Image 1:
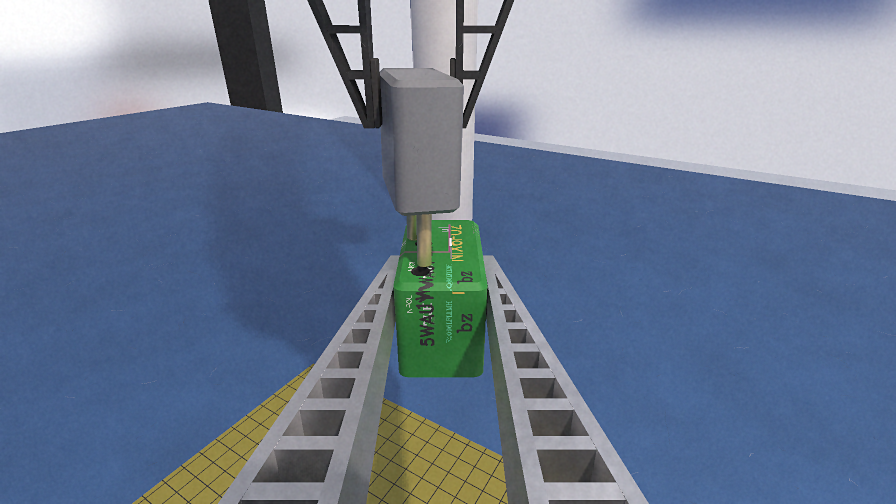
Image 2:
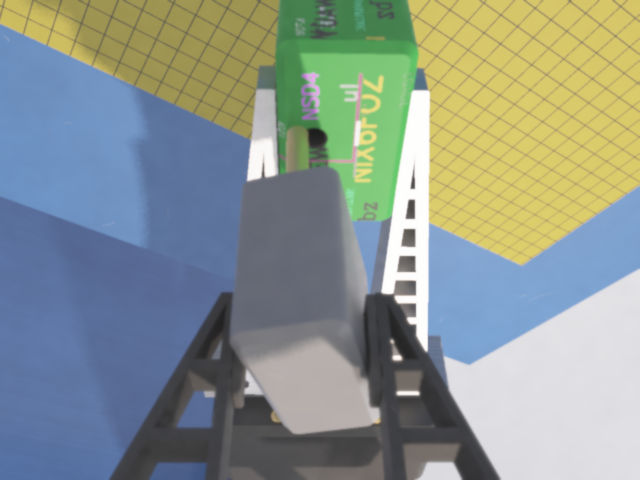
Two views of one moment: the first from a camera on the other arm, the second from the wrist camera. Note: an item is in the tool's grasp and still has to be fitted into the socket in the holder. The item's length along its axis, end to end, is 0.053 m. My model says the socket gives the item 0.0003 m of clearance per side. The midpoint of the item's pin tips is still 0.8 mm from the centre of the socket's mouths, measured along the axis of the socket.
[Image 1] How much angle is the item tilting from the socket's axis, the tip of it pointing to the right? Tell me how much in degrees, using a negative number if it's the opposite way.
-1
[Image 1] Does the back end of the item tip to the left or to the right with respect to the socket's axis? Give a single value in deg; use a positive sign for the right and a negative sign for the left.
1
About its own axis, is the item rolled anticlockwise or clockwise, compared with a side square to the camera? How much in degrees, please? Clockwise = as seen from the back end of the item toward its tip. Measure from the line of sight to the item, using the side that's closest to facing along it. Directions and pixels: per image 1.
10 deg anticlockwise
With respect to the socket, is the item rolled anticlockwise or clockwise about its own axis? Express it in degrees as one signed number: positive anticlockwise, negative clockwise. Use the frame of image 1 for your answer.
14
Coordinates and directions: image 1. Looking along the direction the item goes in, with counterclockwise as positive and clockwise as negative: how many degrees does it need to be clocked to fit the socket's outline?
-14°
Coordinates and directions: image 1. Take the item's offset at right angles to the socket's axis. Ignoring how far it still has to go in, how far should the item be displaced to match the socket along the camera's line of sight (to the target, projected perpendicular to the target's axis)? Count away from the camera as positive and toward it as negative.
-2.5 mm
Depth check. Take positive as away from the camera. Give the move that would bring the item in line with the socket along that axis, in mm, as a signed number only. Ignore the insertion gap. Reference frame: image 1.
-2.5
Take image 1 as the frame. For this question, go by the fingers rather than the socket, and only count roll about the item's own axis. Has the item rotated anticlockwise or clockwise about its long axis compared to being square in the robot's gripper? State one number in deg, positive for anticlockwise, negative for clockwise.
14
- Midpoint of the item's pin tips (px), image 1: (418, 250)
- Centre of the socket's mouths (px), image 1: (422, 256)
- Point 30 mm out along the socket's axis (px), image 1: (419, 162)
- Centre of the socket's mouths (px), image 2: (313, 171)
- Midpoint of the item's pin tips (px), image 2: (308, 165)
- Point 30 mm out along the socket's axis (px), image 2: (313, 280)
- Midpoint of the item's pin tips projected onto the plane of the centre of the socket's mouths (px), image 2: (308, 163)
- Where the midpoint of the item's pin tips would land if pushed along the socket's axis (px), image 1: (418, 253)
